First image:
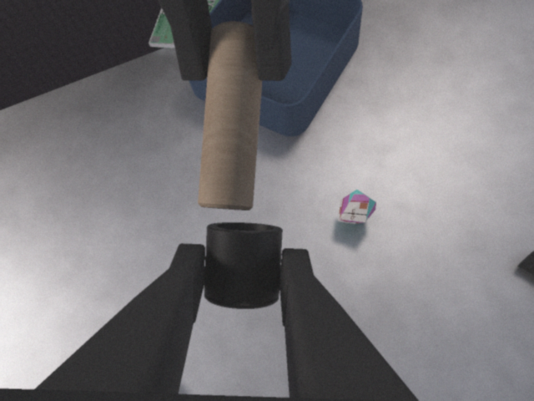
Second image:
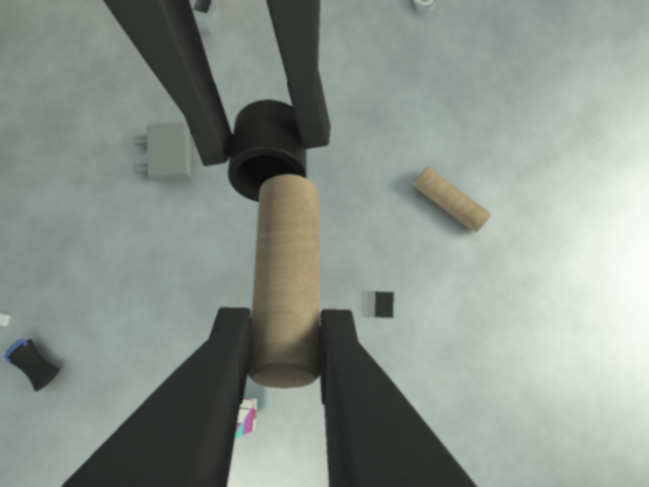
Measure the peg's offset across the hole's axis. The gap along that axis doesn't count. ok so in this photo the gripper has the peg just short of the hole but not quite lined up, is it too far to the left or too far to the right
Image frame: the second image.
too far to the right
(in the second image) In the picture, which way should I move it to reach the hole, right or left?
left
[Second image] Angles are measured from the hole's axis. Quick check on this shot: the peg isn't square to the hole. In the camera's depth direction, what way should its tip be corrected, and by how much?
Away from the camera, 6°
